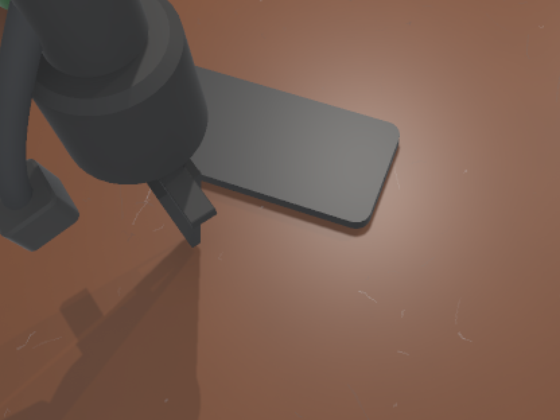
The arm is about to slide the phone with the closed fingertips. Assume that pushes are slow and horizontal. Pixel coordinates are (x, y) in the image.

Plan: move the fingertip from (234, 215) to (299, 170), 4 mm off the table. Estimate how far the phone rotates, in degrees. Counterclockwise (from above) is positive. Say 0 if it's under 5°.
22

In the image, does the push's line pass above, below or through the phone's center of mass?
Below it
